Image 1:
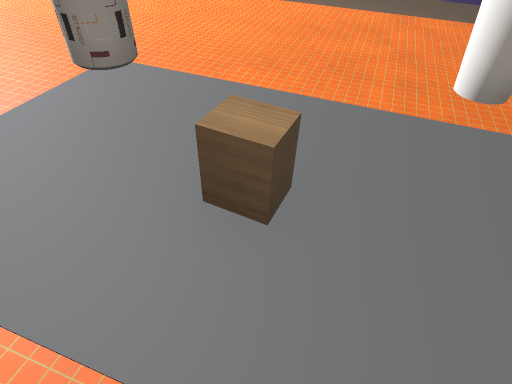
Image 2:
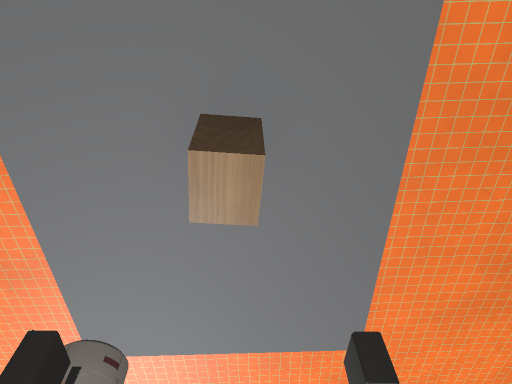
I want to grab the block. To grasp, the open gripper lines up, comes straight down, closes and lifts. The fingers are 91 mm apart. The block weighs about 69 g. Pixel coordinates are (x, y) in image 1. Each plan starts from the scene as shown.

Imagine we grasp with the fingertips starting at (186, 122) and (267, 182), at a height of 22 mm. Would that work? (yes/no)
no

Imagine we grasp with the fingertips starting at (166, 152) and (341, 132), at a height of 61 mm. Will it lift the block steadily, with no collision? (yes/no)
no

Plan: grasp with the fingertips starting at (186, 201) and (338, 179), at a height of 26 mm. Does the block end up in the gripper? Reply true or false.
false

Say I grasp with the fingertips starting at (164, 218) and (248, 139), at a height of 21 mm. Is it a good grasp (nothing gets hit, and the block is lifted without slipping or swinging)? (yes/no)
yes

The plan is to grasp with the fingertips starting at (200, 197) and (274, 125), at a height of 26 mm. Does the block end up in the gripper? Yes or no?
Yes

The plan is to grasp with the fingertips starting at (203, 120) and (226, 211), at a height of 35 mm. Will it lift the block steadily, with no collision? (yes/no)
no

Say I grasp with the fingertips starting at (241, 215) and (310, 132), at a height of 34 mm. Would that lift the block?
Yes

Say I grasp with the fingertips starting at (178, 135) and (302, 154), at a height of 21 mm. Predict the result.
It slips out as the fingers close.

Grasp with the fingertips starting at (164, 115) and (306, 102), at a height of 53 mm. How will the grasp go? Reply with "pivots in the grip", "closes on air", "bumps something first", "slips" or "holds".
slips
